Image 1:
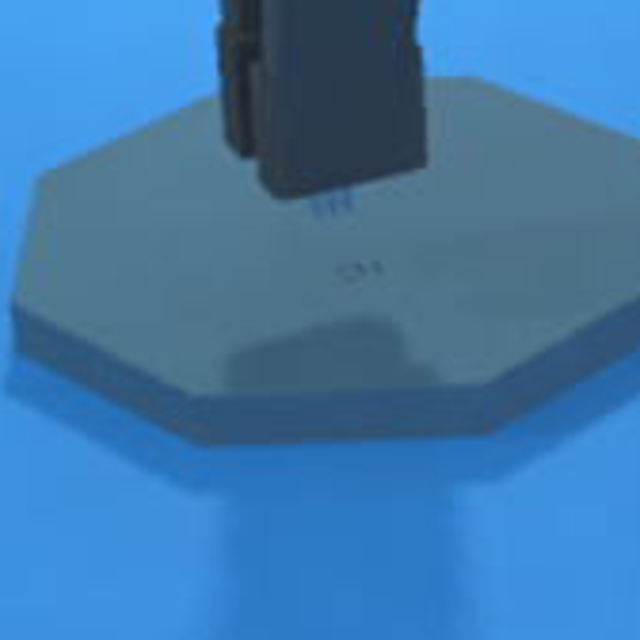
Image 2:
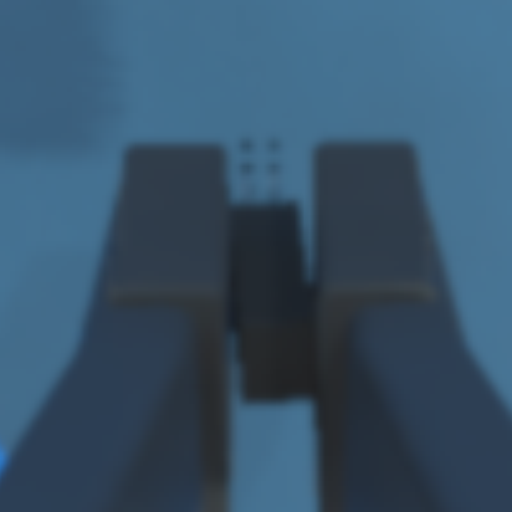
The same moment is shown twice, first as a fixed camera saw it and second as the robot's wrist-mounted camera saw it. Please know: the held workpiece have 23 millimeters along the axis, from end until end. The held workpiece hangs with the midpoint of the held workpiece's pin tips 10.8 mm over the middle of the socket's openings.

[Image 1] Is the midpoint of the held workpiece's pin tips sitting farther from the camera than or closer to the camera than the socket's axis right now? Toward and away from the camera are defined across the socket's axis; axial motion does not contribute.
Closer
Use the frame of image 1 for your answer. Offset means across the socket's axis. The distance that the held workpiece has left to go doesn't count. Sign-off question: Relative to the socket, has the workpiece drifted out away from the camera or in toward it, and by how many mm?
In toward the camera, 1.4 mm
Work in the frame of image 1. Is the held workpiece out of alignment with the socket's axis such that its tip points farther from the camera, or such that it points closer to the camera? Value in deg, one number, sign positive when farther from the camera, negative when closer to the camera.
-3.5
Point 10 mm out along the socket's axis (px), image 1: (356, 212)
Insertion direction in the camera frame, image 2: [-0.01, -0.51, 0.86]
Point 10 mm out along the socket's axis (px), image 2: (260, 230)
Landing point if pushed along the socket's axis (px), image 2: (259, 134)
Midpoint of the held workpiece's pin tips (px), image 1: (332, 214)
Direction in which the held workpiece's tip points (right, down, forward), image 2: [-0.07, -0.51, 0.86]
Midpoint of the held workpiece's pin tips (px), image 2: (259, 200)
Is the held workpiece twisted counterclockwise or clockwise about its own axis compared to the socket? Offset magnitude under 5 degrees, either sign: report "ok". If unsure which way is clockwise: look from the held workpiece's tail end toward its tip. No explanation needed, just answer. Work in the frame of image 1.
ok
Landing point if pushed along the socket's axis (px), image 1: (336, 275)
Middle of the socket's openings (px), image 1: (359, 269)
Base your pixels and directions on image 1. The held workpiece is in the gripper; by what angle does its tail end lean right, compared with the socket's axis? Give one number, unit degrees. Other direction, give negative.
-1.1
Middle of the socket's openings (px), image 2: (260, 169)
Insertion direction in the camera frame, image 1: [0.06, 0.81, 0.58]
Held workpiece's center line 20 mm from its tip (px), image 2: (275, 343)
